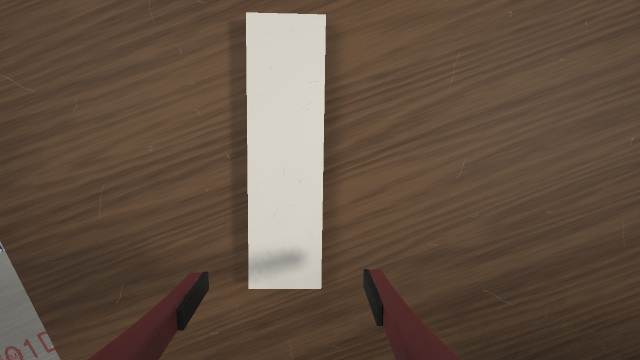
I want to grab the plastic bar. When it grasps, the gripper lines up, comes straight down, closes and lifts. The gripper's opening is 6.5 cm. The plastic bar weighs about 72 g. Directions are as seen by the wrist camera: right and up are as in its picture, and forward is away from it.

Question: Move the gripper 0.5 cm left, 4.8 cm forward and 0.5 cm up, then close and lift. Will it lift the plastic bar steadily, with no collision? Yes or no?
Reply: Yes

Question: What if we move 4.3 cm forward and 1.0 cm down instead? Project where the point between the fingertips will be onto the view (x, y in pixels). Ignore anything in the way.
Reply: (293, 276)

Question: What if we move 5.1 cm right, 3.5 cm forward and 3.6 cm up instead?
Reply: (391, 191)

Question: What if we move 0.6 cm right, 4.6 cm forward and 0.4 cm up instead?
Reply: (304, 248)

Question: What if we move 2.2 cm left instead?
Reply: (233, 278)

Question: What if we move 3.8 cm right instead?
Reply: (377, 278)
